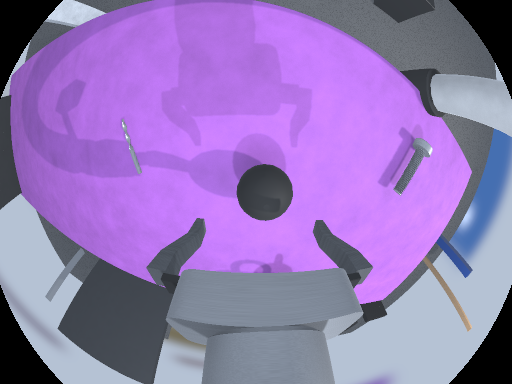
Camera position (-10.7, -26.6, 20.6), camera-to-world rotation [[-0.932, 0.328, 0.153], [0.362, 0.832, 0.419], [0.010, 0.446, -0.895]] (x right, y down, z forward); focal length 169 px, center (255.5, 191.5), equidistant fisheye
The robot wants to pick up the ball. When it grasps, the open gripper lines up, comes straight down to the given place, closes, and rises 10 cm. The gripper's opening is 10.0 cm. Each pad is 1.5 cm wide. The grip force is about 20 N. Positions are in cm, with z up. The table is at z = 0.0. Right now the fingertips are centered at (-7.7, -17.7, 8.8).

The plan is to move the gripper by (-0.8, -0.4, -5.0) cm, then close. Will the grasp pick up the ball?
Yes
